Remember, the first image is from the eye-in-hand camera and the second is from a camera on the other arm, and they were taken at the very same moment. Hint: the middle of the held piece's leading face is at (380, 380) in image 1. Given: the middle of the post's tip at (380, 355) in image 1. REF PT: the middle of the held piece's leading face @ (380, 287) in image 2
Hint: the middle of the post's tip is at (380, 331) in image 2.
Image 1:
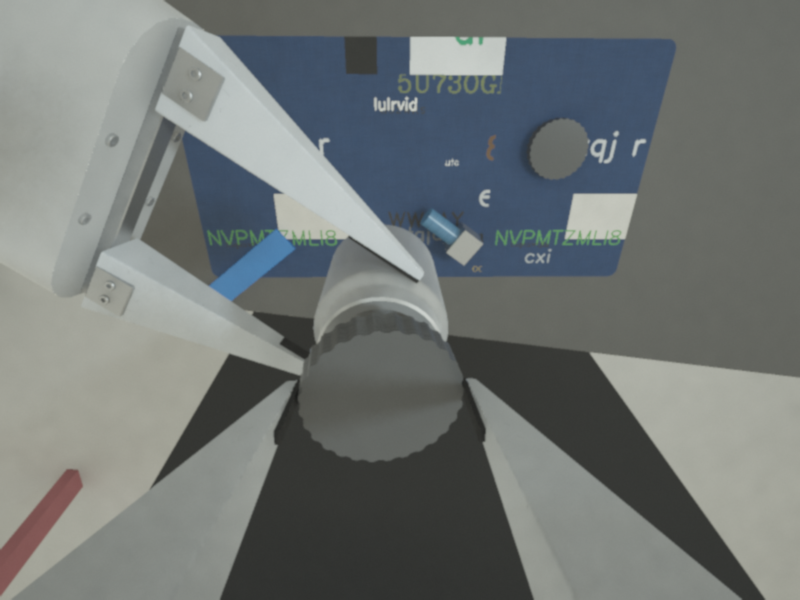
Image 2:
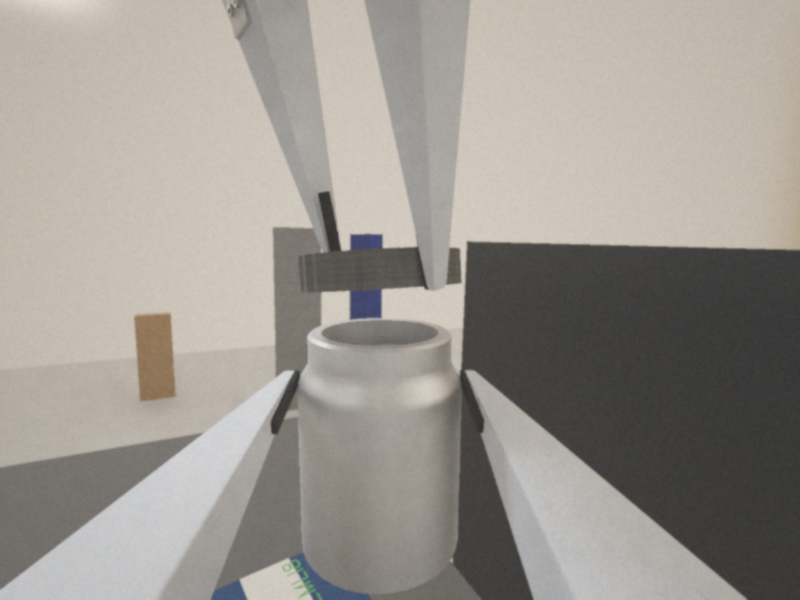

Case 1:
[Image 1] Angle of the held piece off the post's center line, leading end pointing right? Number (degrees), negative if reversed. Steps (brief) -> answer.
Leading end at (380, 380)
10 mm back along its center line: (382, 397)
If it were straight, that would be at (379, 397)
The difference has a component of 3.0 px right
At about 2.77 px/mm, that's 3.0 / 2.77 = 1.1 mm
Its back end leans asin(1.1 / 10) = 6° that way, so its leading end points left
=> -6
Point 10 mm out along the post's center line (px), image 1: (380, 369)
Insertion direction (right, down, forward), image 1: [-0.03, -0.46, 0.89]
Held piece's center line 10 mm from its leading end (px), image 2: (379, 260)
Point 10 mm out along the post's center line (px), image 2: (380, 304)
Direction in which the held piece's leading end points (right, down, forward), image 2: [0.06, 1.00, 0.05]
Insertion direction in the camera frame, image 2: [-0.01, 0.99, 0.14]
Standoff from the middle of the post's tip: 16.5 mm
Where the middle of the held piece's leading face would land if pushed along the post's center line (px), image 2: (380, 331)
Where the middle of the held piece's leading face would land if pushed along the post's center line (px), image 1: (380, 355)

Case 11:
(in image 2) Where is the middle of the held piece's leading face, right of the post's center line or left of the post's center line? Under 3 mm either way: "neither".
neither
